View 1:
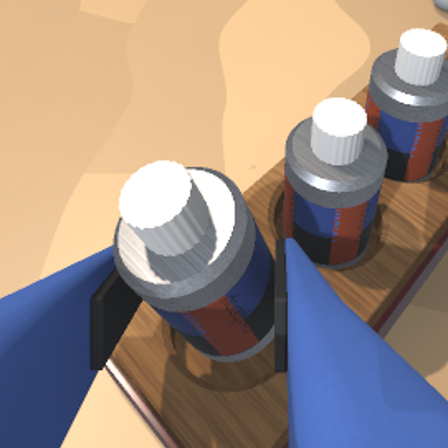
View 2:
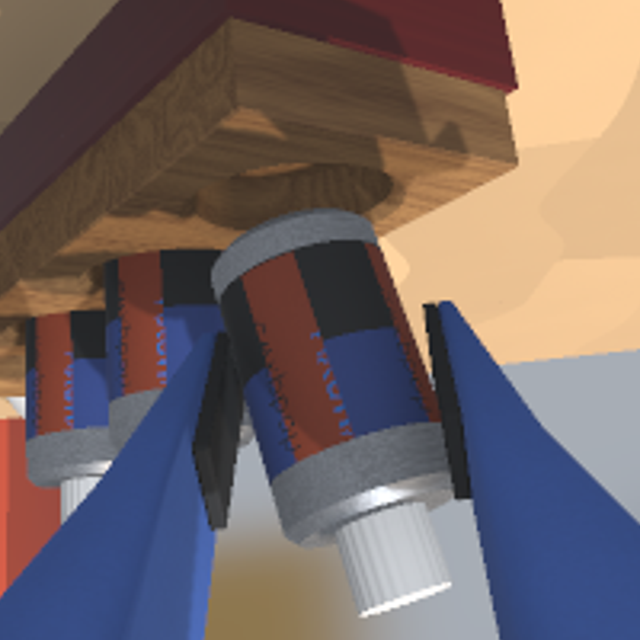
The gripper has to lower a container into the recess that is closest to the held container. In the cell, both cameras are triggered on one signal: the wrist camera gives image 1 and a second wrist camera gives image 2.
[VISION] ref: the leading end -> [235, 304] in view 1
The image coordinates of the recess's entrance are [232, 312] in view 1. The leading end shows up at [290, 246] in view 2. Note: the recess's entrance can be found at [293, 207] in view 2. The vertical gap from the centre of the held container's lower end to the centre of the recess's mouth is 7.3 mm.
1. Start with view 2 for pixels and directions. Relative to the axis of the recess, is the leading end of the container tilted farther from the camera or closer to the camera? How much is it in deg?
farther, 6°

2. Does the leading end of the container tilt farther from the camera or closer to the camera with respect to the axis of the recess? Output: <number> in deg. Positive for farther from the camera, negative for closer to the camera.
6

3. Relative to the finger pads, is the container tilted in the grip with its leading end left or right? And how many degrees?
left, 12°

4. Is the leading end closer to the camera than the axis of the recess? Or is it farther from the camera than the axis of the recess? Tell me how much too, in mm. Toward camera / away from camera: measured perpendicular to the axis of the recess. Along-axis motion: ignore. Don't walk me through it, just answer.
closer, 0.8 mm

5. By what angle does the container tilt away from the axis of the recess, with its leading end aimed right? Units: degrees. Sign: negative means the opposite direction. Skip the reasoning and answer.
-11

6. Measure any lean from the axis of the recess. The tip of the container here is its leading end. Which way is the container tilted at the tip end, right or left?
Left
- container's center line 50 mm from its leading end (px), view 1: [173, 217]
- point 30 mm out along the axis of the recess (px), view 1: [226, 259]
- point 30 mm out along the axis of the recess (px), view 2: [311, 375]
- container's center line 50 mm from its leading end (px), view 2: [383, 531]
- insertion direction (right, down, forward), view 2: [-0.11, -0.93, 0.36]
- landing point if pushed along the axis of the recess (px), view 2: [286, 207]
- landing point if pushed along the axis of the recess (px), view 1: [236, 316]
